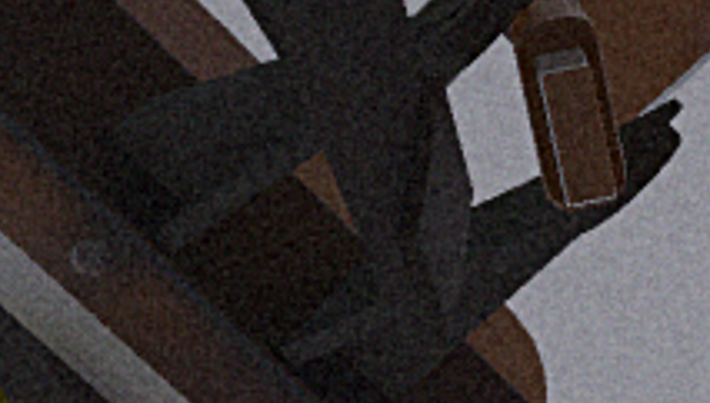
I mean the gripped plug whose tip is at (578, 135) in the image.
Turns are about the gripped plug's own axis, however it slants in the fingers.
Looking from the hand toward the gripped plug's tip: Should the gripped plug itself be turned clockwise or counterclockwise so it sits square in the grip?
clockwise
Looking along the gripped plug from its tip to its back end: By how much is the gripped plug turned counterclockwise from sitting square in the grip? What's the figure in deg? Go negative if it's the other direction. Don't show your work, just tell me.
-31
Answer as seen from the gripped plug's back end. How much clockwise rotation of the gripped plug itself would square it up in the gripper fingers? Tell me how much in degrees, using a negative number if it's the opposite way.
31
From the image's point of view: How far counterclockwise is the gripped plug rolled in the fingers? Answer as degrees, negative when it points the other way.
-31
